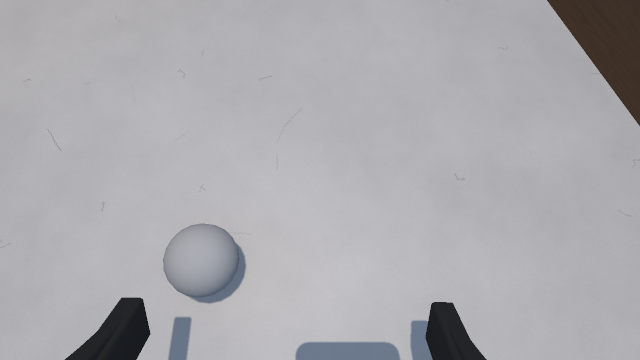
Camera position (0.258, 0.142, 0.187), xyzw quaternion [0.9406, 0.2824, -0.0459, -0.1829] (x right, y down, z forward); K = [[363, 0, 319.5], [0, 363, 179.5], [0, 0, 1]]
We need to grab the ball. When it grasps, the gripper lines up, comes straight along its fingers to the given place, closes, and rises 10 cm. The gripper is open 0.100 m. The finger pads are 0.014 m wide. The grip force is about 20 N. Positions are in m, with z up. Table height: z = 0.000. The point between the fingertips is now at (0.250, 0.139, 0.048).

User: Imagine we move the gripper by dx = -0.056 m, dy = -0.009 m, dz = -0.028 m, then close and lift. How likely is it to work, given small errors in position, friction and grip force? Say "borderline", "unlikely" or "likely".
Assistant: borderline

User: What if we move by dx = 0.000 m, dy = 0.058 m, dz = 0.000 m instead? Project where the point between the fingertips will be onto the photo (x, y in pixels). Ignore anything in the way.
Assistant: (369, 191)
